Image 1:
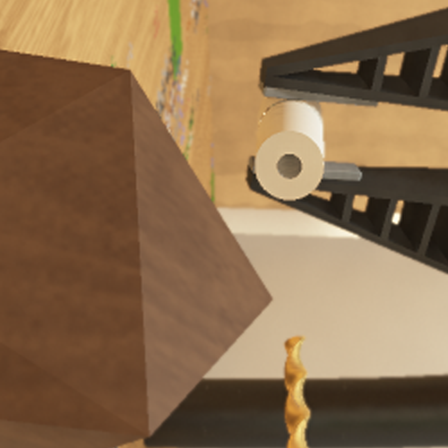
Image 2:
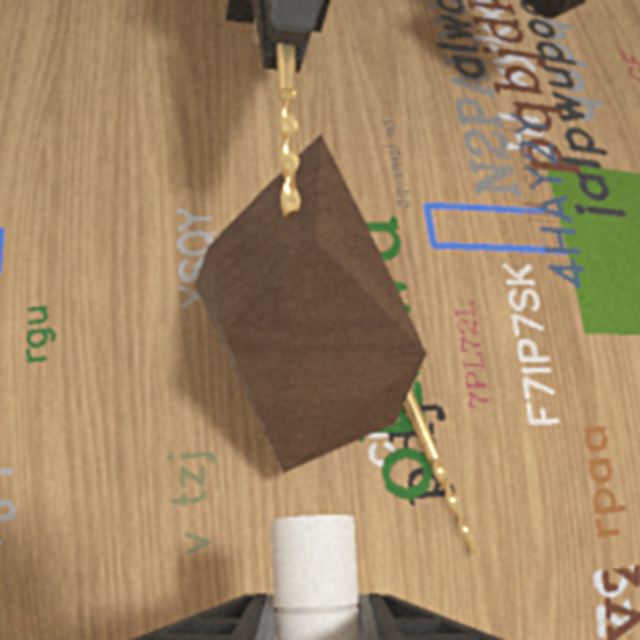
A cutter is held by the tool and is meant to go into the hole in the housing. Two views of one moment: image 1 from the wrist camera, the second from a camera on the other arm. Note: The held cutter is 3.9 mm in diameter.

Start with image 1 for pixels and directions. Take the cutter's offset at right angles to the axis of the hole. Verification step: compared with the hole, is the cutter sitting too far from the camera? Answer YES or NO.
YES
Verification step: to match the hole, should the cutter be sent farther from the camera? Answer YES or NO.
NO
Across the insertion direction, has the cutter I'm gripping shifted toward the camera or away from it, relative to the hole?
It has shifted away from the camera.
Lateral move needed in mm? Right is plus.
-1.4 mm
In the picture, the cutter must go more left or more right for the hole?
More left
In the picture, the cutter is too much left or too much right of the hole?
Too much right
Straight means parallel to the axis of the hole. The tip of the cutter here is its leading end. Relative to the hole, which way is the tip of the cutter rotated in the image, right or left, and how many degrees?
Left, 2 degrees
